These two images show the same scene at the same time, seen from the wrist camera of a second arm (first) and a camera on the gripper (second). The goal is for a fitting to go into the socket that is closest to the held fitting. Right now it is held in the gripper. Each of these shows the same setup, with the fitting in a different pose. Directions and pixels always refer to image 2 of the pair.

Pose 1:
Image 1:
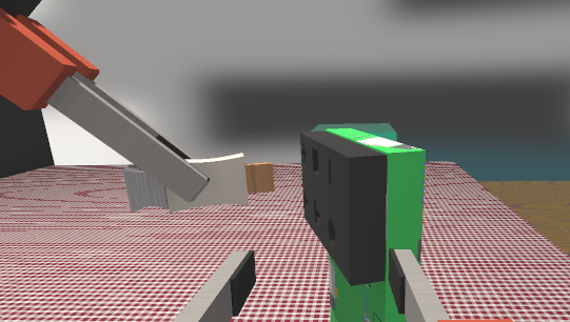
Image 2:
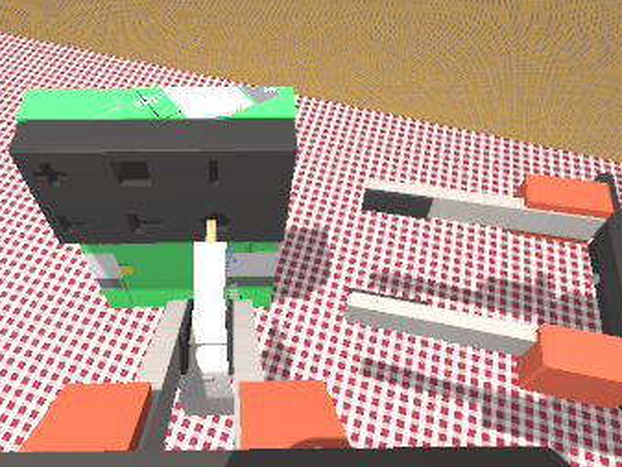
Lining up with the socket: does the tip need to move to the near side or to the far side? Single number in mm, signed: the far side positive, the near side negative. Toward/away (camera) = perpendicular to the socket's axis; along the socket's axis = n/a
0.0

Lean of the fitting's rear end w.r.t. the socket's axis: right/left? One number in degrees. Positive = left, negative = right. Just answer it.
0

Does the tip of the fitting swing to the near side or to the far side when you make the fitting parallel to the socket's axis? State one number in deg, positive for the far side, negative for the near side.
0

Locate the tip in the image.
(212, 231)

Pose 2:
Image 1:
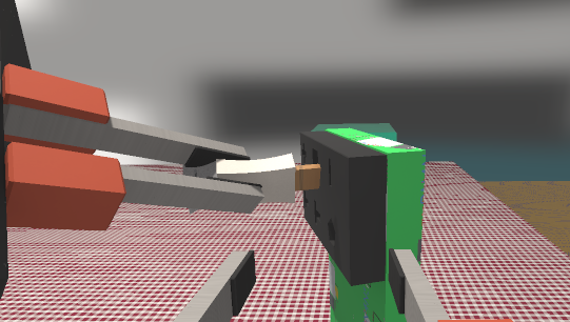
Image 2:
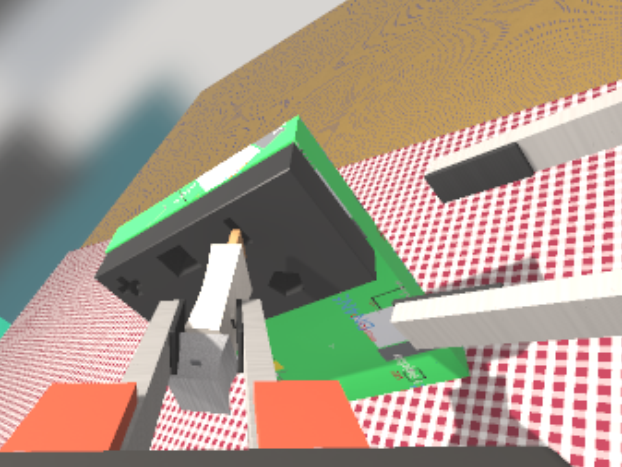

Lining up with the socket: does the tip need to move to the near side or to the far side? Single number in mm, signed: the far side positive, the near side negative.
-0.4

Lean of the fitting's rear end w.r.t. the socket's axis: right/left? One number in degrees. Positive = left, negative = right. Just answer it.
0

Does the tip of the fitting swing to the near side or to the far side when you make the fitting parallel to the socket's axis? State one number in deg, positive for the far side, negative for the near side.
2

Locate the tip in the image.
(239, 243)

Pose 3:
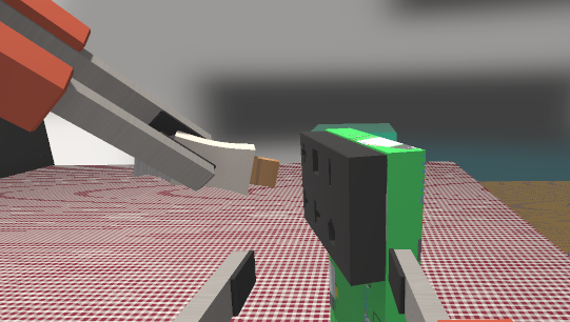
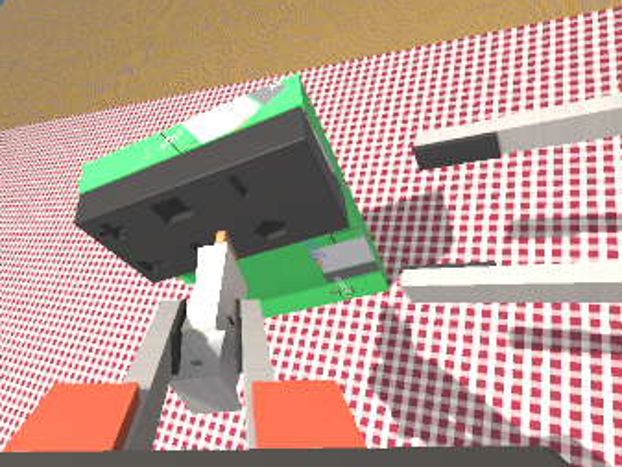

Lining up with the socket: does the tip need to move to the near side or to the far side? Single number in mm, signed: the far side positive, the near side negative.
-2.6

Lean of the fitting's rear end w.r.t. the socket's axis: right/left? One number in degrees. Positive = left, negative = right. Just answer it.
6

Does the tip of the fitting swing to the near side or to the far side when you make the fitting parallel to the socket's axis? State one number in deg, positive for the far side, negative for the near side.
-13

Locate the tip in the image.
(227, 243)
